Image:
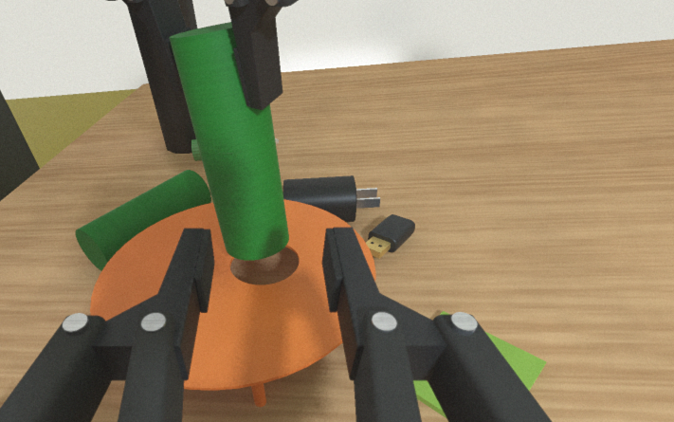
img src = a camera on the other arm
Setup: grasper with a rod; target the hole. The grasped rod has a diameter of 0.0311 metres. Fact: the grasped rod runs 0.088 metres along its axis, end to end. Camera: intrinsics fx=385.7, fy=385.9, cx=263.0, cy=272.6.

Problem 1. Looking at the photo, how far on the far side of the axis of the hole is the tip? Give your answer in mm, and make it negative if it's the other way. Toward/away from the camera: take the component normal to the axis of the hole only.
-1.1

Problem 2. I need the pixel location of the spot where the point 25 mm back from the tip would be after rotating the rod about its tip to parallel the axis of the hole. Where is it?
(250, 194)

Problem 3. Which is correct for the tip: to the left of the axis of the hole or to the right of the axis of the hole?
Left

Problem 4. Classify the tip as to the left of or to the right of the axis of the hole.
Left

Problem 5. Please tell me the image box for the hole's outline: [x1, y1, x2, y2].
[230, 241, 299, 284]

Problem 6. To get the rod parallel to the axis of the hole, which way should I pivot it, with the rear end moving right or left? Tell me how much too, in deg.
3° right

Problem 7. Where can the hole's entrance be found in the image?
(264, 261)

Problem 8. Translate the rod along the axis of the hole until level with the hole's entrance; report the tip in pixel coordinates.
(260, 263)

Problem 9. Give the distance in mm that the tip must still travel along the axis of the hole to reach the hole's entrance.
13.8 mm

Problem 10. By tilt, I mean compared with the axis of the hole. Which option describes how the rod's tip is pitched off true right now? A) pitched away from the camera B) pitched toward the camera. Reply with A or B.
B

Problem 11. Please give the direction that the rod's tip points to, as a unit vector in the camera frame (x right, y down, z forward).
[0.16, 0.79, 0.59]

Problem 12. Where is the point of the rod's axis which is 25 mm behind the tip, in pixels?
(247, 193)
